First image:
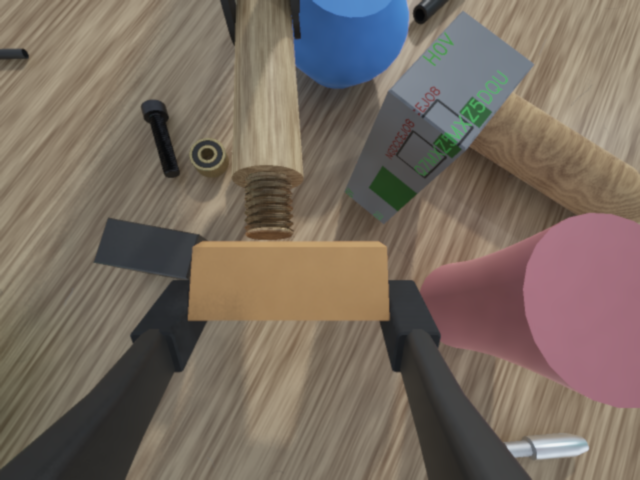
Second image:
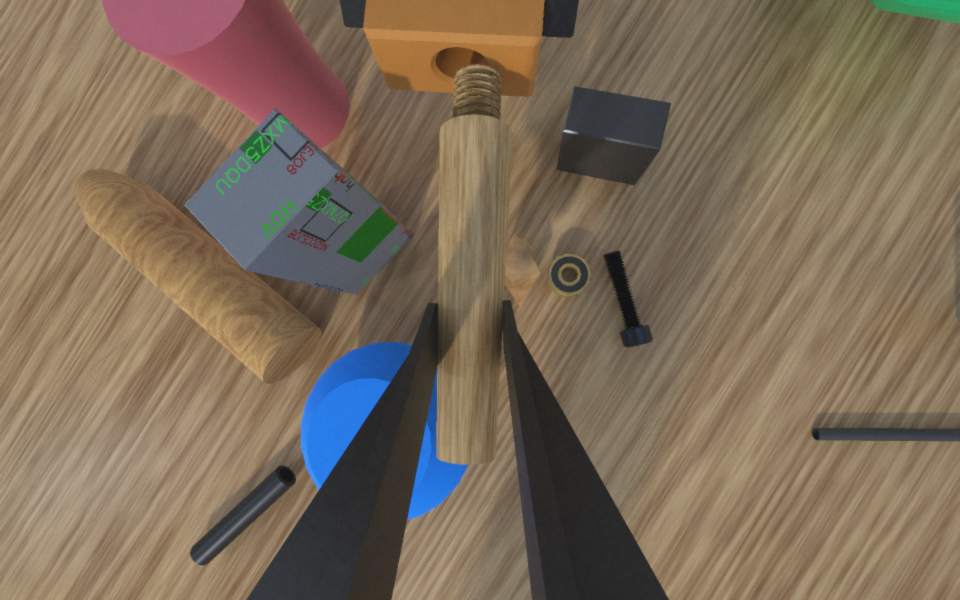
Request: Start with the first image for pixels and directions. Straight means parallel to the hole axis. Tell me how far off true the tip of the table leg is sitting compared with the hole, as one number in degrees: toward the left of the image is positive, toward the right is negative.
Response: -2.8°
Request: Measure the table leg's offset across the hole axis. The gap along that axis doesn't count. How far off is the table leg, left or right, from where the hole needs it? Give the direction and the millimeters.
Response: 6 mm left
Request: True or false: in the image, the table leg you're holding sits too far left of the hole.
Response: True
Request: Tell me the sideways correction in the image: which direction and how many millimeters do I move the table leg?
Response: Right, 6 mm
